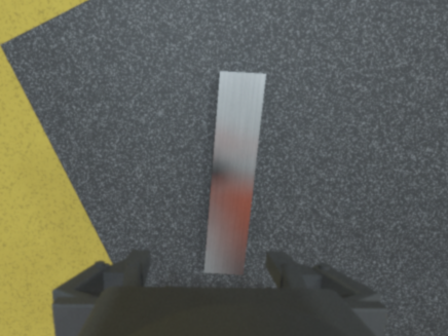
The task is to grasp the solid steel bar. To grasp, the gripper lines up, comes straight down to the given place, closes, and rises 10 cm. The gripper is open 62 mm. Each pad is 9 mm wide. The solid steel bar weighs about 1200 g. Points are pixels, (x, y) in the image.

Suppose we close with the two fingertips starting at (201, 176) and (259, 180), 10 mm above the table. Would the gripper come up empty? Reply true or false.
false
